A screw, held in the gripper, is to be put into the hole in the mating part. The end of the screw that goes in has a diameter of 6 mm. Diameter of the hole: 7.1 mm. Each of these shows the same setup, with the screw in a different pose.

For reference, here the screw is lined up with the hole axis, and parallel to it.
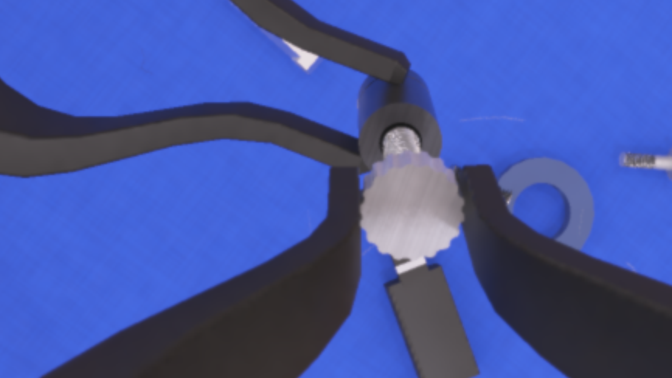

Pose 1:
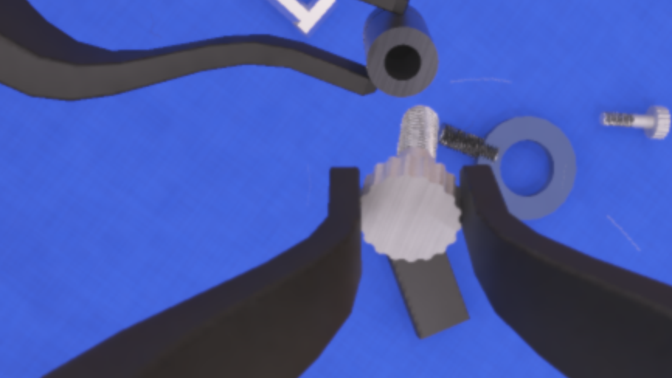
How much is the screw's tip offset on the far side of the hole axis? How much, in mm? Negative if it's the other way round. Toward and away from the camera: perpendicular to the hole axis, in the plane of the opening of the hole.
2
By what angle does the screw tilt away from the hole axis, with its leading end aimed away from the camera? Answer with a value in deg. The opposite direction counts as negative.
-7.6
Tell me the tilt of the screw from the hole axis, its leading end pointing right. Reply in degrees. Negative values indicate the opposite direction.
10.3
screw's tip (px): [420, 120]
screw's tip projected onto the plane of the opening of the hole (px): [407, 72]

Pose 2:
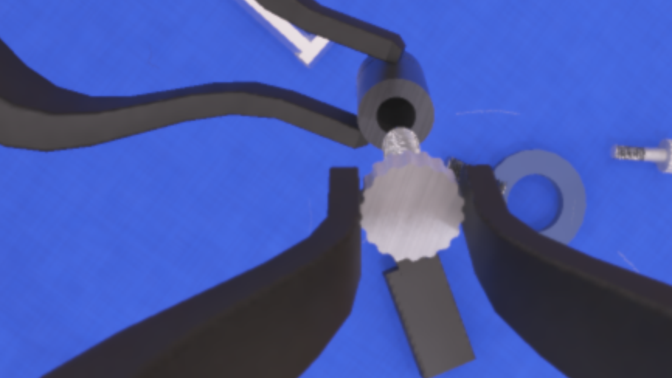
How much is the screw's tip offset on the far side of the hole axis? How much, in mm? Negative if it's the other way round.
0
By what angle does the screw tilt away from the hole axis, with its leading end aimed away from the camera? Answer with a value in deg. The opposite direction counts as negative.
-0.3
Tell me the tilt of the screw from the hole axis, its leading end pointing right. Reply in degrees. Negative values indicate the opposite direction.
-0.1
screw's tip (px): [400, 144]
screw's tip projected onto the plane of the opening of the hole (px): [396, 118]

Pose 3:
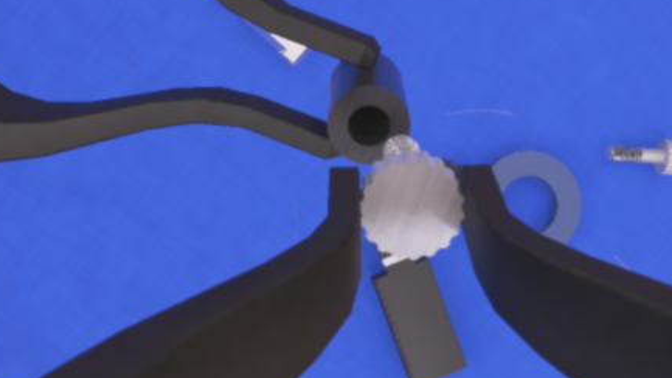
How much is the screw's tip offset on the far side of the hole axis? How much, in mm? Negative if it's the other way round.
4
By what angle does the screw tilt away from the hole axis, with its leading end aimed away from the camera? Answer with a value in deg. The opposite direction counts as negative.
3.4
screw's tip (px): [400, 151]
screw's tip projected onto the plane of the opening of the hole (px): [399, 147]

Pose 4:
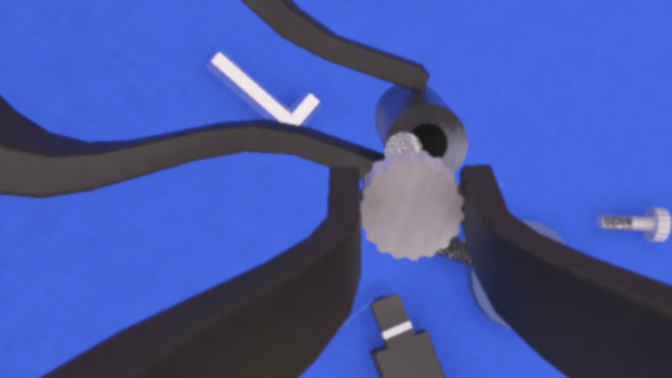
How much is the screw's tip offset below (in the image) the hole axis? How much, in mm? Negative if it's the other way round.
0
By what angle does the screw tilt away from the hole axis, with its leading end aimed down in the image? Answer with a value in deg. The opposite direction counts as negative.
-4.6
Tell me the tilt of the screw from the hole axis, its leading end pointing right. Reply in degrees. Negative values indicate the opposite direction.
4.2
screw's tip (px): [403, 148]
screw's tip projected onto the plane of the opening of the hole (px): [401, 145]

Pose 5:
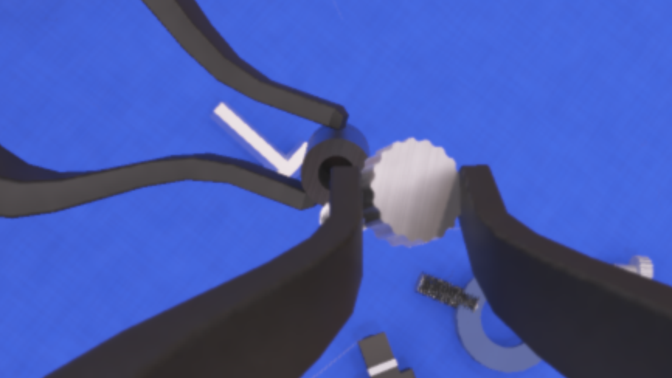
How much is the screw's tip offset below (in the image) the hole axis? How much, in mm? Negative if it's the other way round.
2
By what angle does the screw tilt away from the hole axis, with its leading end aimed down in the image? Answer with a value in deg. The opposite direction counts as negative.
20.2
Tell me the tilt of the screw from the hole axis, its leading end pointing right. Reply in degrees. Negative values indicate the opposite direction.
-24.4
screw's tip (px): [335, 219]
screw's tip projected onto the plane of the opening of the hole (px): [337, 184]

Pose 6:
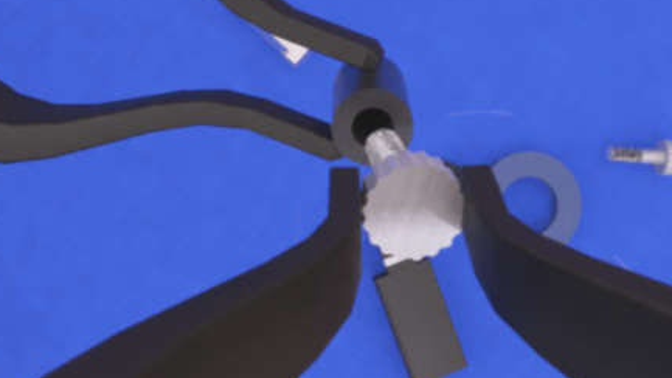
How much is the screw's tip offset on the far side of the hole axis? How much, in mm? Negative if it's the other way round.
2
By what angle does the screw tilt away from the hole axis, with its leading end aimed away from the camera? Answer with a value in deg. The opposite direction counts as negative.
0.0
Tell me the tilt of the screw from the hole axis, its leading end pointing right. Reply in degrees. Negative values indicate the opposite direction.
-6.7
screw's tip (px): [383, 145]
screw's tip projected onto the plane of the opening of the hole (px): [382, 137]

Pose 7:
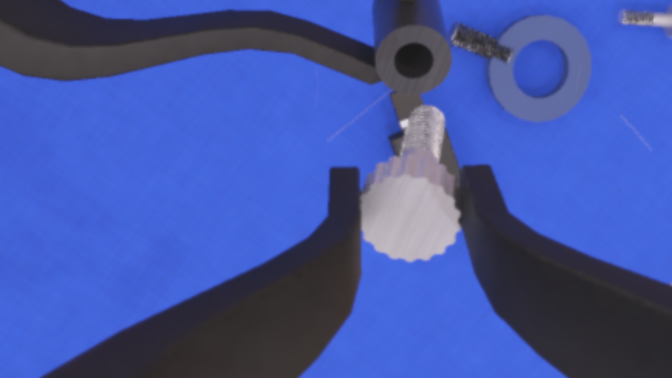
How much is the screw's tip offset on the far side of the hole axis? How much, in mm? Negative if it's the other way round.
1
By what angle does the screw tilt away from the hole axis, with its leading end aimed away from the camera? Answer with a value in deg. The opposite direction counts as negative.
2.1
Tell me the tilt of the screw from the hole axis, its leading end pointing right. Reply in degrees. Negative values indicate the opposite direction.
9.2
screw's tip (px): [426, 120]
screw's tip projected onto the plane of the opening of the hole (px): [418, 65]
